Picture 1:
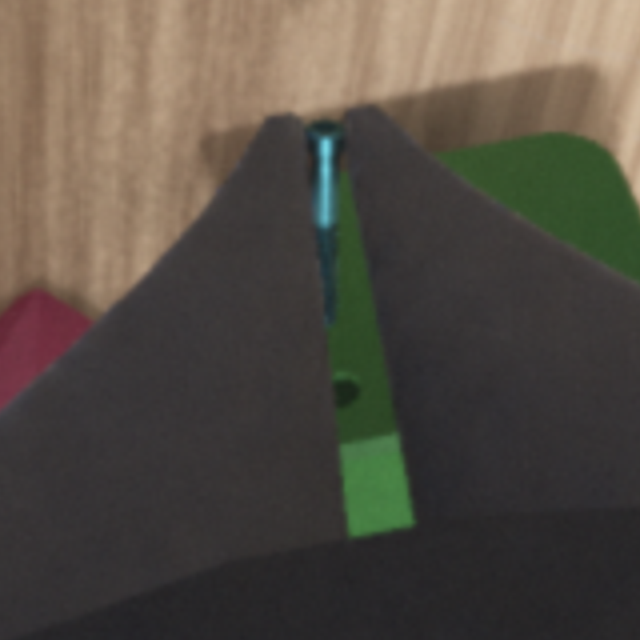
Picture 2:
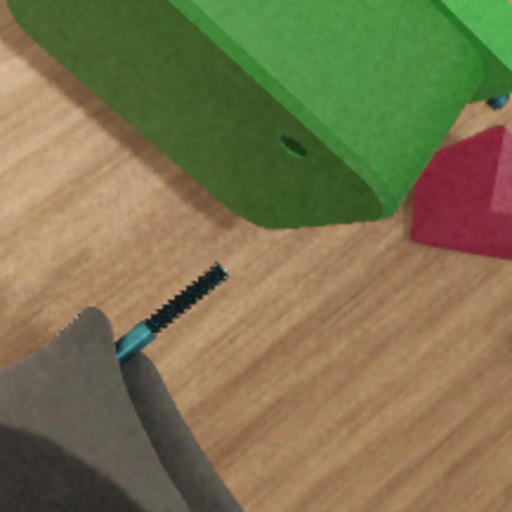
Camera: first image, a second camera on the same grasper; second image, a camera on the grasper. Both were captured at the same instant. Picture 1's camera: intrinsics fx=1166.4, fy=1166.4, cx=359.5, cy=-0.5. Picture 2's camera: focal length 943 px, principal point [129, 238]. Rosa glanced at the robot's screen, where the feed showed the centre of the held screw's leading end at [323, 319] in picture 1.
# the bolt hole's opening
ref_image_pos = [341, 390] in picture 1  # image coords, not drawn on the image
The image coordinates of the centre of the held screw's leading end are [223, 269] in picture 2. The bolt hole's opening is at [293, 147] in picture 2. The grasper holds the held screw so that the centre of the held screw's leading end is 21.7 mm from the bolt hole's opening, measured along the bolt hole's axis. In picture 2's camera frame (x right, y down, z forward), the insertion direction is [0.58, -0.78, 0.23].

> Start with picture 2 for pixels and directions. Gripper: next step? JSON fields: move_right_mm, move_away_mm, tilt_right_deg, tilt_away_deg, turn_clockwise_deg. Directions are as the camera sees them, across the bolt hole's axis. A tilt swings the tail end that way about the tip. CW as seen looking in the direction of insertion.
{"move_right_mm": -1.7, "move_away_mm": 6.7, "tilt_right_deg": 16, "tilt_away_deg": -12, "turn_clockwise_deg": 0}
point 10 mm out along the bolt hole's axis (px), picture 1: [328, 338]
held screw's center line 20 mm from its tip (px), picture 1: [325, 149]
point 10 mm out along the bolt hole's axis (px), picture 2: [253, 203]
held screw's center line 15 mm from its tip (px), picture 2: [130, 343]
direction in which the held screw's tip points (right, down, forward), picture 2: [0.78, -0.63, 0.00]
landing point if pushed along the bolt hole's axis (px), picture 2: [315, 138]
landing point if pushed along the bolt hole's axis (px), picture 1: [353, 438]
